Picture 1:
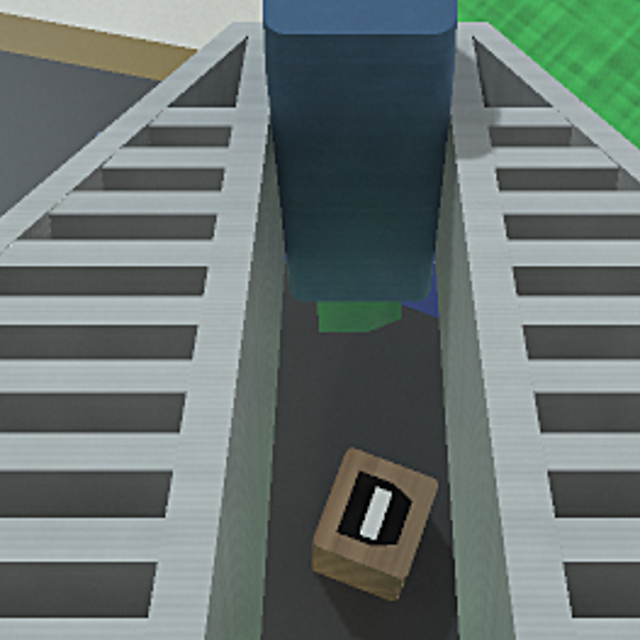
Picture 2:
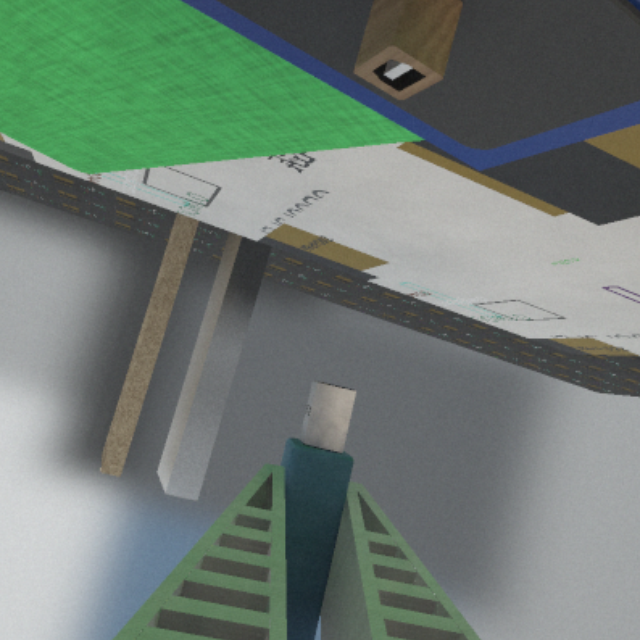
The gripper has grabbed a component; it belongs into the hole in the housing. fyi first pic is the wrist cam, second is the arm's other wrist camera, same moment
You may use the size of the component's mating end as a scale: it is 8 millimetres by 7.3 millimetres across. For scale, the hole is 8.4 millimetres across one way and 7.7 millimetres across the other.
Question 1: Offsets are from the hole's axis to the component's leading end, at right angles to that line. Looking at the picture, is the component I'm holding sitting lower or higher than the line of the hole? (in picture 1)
higher
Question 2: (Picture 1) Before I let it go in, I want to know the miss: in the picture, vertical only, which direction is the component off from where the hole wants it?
Up
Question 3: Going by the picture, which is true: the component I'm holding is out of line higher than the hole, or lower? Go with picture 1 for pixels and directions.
higher
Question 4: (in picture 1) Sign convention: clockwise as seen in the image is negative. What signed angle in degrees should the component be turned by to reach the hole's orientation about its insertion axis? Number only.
-20
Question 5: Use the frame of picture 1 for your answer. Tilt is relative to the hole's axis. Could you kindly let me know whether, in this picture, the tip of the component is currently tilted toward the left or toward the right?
The tip is tilted toward the right.
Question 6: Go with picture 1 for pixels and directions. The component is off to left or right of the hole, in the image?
Left
